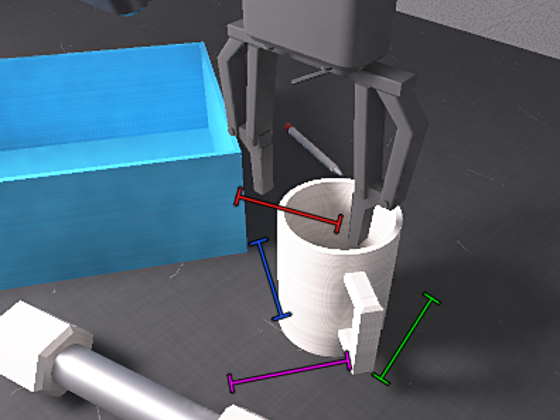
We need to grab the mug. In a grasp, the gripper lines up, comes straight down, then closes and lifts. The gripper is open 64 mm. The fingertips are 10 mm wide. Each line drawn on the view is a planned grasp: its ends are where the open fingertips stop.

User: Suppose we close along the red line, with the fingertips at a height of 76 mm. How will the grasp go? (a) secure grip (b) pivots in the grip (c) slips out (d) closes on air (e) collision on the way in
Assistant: a
